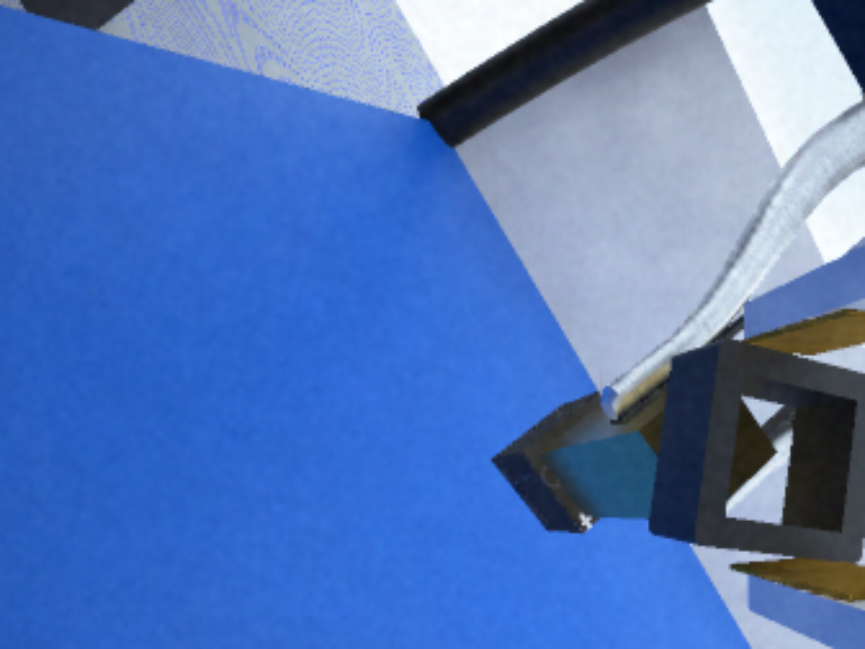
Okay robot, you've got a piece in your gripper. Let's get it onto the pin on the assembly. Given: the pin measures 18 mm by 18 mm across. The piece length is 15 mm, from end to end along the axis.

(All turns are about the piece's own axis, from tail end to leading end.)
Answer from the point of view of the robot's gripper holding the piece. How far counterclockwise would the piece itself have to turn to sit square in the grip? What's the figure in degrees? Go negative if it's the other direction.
10
